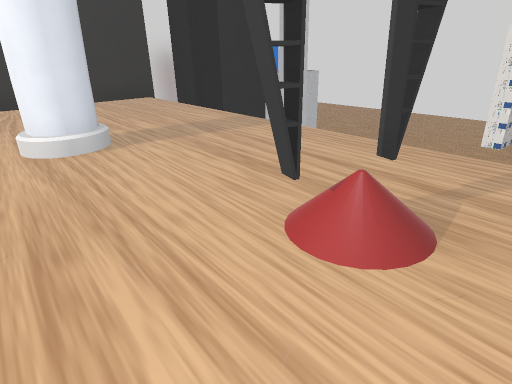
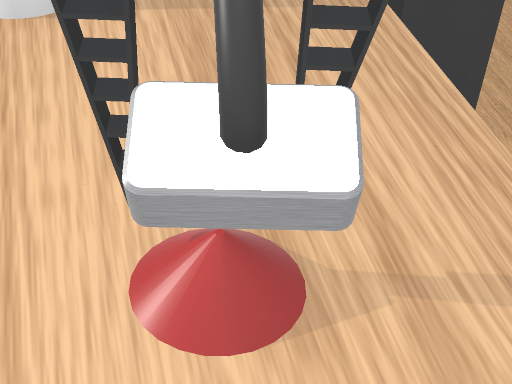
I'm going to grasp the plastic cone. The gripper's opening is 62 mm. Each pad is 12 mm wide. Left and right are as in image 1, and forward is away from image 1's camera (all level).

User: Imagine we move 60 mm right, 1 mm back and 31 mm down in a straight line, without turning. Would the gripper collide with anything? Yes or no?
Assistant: Yes
